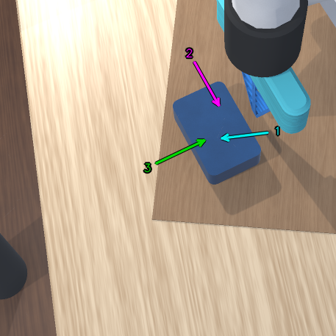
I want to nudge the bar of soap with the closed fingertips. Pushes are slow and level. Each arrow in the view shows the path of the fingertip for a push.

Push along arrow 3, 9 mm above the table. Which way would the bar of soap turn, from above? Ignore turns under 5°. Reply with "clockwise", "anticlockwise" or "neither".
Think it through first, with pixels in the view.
The push goes from (156, 163) to (204, 140).
In the view, it goes mostly right.
The center of mass is at (216, 132).
The push's line passes through the center of mass.
Pushing right, through the center of mass, slides it with almost no turn.
Answer: neither
